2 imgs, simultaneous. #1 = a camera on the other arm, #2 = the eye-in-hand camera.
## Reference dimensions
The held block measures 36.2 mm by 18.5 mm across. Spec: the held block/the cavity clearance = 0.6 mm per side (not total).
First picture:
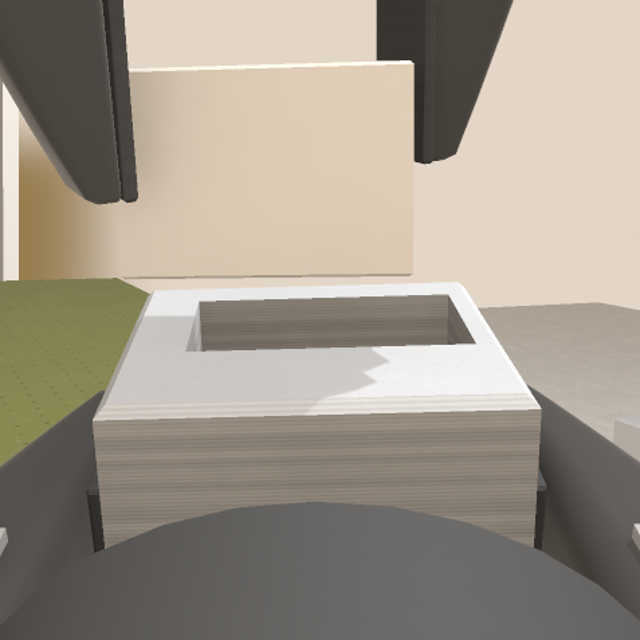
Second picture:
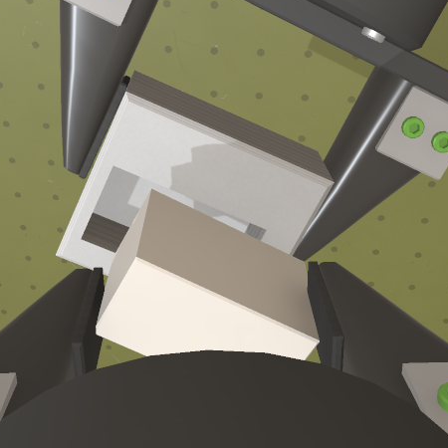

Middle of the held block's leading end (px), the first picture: [270, 263]
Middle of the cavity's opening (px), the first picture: [326, 320]
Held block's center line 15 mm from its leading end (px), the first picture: [267, 150]
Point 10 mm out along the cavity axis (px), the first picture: [325, 251]
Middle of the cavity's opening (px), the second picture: [173, 234]
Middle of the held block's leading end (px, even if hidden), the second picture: [208, 257]
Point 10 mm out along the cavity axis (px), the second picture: [171, 255]
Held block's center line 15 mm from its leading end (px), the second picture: [206, 300]
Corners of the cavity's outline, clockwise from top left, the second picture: [113, 165], [266, 229], [229, 298], [80, 239]
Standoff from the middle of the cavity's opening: 9 mm
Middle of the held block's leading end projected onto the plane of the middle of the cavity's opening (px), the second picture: [207, 237]
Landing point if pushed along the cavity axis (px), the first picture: [272, 328]

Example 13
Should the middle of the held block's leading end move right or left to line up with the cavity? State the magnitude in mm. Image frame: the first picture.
7 mm right

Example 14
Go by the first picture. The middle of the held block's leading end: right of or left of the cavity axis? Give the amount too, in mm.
7 mm left

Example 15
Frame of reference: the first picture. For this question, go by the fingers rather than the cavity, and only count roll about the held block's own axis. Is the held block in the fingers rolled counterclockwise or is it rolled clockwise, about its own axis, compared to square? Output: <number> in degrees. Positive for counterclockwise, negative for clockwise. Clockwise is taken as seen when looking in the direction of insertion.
-29.4

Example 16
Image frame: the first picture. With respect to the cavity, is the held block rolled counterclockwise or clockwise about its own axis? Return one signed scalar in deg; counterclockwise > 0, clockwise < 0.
-3.1

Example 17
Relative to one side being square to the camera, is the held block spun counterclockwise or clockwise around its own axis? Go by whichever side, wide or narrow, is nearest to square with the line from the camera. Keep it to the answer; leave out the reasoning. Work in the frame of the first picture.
Clockwise

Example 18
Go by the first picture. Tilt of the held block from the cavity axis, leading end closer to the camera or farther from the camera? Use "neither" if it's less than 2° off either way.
Closer

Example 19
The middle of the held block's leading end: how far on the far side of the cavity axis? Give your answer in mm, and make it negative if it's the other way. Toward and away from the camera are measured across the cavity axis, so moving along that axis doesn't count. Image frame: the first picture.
-3
